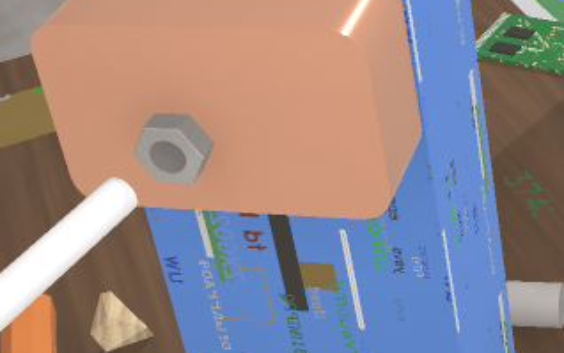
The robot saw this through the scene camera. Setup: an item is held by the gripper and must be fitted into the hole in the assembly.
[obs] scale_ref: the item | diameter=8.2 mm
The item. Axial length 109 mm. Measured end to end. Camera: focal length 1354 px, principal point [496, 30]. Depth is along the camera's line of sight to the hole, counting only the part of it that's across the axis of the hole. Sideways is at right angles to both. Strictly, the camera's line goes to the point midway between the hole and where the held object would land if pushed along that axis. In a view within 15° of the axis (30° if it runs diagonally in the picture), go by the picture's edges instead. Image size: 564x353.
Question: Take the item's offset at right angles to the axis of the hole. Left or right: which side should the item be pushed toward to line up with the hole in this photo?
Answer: right

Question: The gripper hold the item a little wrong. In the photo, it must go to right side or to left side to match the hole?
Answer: Right side

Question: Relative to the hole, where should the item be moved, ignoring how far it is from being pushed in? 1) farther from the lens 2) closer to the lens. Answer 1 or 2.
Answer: 1

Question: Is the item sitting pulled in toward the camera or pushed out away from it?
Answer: Pulled in toward the camera, 1 mm.

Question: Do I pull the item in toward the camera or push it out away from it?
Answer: Push it out away from the camera, 1 mm.

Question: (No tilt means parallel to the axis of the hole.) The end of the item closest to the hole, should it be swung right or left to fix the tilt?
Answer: It should be swung left.

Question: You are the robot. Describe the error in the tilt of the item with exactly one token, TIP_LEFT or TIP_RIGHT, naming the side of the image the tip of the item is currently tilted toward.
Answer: TIP_RIGHT

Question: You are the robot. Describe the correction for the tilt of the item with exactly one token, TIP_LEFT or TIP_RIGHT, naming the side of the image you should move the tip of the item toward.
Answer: TIP_LEFT

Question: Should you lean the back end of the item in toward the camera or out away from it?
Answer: toward

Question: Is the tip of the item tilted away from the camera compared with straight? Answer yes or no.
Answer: no

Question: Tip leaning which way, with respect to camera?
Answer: Toward the camera.
